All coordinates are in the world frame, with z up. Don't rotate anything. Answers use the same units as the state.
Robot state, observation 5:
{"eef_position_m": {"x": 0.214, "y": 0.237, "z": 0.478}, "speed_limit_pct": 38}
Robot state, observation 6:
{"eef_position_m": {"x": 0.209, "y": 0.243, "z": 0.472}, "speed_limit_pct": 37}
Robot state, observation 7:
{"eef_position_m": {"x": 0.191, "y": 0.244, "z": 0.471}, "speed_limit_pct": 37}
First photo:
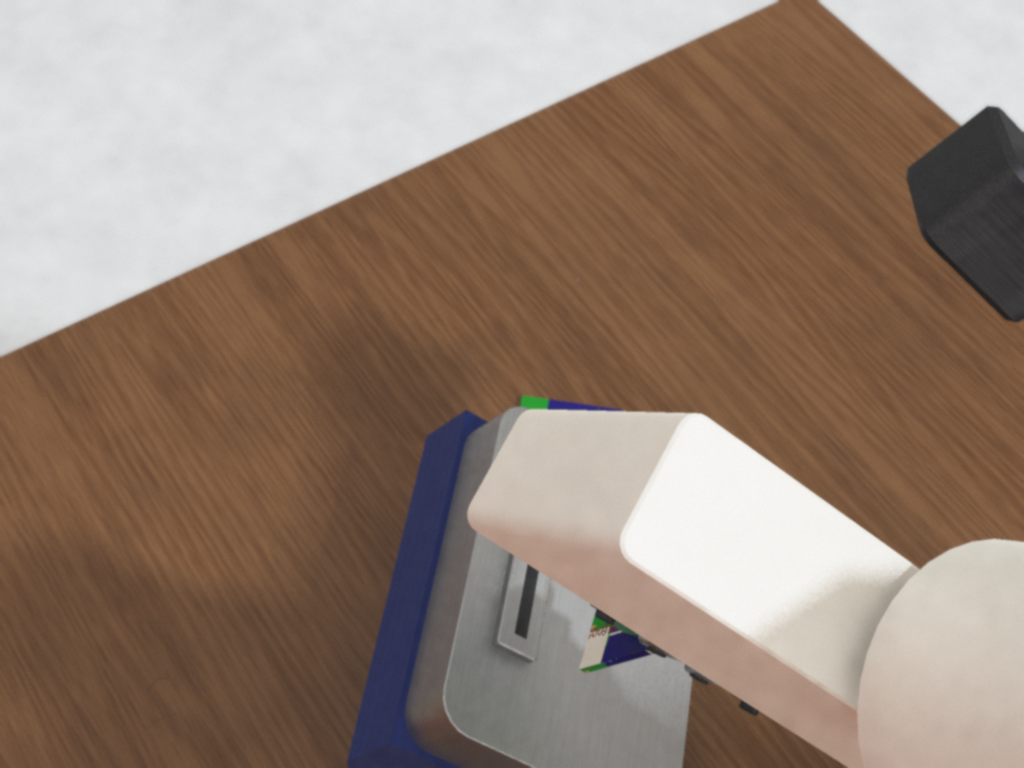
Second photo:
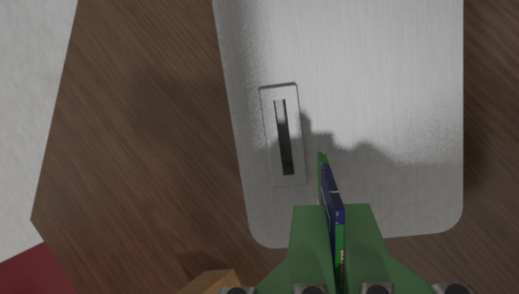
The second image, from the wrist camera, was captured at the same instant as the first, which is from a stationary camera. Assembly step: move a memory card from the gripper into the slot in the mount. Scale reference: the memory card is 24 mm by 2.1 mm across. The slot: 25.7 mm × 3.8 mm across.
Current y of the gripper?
0.244 m
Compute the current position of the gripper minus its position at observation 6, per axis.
{"x": -0.018, "y": 0.001, "z": -0.001}
